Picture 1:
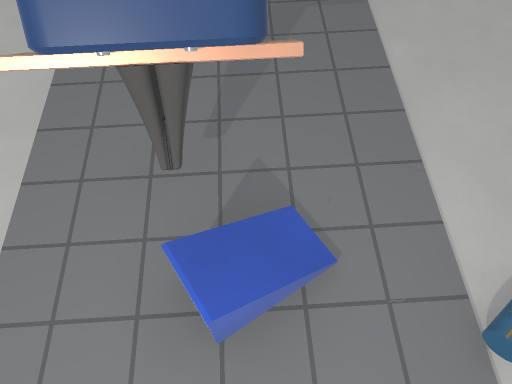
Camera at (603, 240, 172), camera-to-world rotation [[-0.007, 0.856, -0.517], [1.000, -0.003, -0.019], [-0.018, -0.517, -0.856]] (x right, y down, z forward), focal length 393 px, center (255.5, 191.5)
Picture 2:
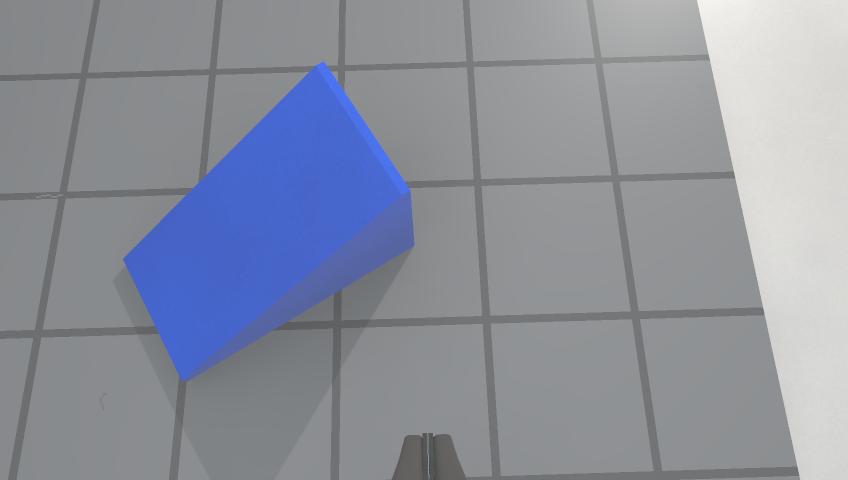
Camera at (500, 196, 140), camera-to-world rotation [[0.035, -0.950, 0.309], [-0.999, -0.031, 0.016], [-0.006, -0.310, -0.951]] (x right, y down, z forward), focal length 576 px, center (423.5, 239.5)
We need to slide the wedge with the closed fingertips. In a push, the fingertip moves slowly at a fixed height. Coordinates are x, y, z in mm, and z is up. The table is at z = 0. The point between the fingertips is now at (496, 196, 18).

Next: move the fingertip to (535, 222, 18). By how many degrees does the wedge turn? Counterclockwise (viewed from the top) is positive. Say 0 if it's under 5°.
0

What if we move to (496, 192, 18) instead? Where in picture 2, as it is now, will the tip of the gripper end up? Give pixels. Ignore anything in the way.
(445, 449)
